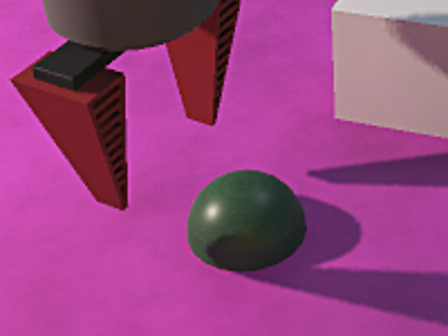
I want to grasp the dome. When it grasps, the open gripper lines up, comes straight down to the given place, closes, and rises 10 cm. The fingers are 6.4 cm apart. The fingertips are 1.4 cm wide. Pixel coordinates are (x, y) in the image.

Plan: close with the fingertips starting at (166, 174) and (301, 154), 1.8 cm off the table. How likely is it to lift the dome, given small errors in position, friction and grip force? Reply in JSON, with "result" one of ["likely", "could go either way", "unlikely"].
{"result": "unlikely"}
